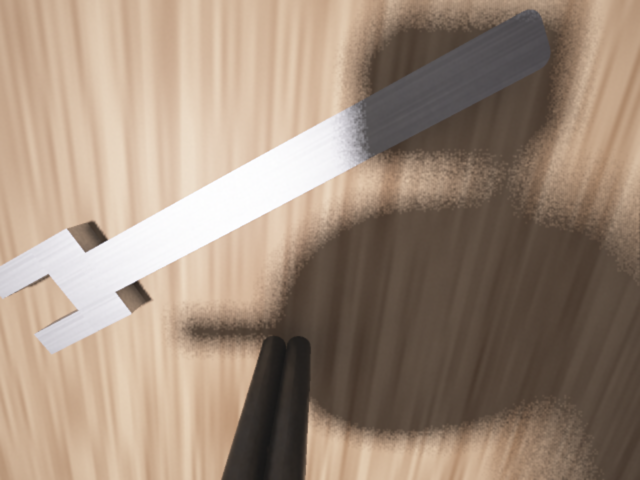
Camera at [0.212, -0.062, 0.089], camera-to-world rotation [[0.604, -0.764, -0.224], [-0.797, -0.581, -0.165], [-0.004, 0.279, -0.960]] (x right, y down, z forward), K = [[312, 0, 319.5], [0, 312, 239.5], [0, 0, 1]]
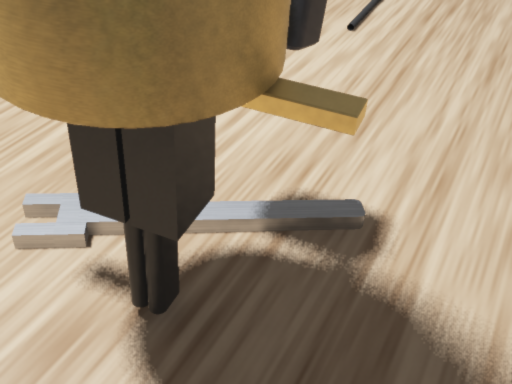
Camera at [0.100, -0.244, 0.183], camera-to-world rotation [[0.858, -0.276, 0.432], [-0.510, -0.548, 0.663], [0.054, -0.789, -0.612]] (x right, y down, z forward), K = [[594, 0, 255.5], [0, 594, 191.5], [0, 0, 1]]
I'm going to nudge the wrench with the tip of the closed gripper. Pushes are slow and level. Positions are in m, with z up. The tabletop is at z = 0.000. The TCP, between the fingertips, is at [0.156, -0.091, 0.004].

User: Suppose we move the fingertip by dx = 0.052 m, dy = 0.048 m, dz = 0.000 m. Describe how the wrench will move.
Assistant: It slides, and turns counterclockwise by about 20° (seen from above).

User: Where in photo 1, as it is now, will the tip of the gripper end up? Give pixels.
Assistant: [252, 118]

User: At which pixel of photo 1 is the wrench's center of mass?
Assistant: [228, 203]

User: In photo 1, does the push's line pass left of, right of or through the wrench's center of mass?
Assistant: Right of it
